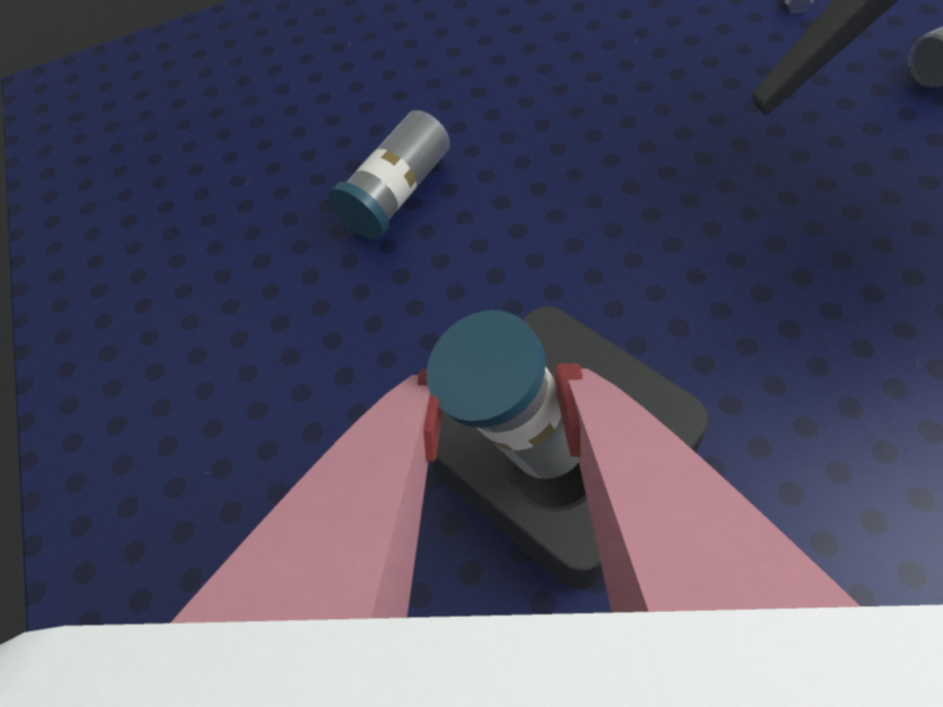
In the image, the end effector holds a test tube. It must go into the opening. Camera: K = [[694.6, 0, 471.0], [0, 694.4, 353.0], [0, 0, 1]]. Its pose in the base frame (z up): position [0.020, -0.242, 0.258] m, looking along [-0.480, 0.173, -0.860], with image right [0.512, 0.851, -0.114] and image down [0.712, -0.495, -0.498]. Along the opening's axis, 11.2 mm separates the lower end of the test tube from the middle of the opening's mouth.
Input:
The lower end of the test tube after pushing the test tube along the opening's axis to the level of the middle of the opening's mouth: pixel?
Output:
(549, 453)

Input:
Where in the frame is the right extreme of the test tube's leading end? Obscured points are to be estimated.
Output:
(583, 436)

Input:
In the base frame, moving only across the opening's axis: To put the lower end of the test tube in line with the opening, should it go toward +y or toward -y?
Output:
-y

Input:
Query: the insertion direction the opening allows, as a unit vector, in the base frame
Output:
[0.00, 0.00, -1.00]

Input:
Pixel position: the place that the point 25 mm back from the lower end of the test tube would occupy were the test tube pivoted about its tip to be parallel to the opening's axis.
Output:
(547, 408)

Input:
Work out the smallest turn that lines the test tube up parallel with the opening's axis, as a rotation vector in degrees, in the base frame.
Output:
[-14, 6, 0]

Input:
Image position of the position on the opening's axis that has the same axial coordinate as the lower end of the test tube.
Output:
(553, 453)

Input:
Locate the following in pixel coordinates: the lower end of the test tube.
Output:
(549, 440)

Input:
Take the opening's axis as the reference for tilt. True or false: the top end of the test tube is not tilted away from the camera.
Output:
True

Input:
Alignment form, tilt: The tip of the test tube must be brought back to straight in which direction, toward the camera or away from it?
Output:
The tip must be brought back 3° toward the camera.

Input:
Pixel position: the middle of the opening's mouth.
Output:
(553, 465)

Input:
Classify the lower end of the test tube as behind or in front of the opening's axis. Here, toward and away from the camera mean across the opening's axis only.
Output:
Behind

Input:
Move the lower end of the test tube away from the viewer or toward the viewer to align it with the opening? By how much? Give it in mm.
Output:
4.5 mm toward

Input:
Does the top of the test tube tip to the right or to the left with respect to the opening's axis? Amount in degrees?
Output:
15 deg left

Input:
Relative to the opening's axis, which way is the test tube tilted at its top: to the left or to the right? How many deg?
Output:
15 deg left

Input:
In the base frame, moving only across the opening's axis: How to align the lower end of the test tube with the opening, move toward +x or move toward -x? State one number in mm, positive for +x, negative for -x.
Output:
4.5

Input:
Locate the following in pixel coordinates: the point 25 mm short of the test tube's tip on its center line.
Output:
(525, 414)
